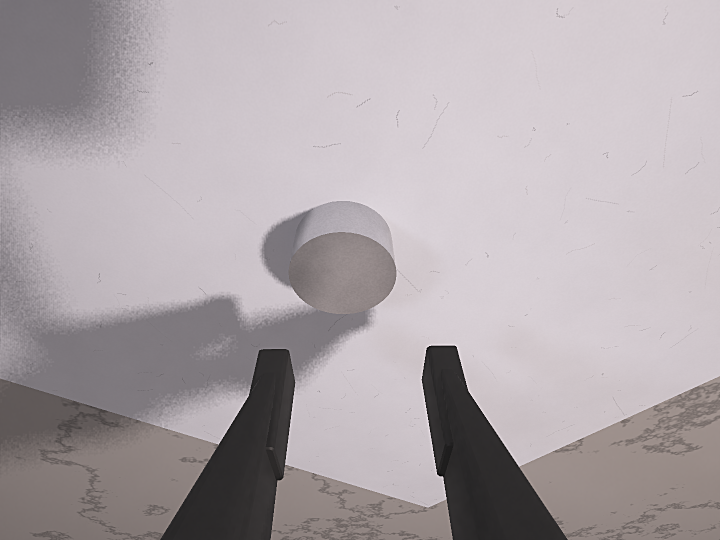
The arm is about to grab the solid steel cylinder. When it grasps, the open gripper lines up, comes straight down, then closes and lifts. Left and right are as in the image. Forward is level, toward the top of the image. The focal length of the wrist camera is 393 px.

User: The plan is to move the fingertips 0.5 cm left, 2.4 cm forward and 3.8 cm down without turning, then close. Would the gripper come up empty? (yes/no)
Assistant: no

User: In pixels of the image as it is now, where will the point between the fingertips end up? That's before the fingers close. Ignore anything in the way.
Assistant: (344, 248)

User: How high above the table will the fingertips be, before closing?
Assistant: 0.4 cm

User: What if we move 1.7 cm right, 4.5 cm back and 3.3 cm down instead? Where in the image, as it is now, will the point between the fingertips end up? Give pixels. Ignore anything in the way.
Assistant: (391, 364)

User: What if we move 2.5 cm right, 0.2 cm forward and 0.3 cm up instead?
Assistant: (429, 368)

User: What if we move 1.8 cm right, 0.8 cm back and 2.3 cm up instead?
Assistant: (415, 436)

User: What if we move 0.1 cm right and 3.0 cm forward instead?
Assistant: (360, 305)
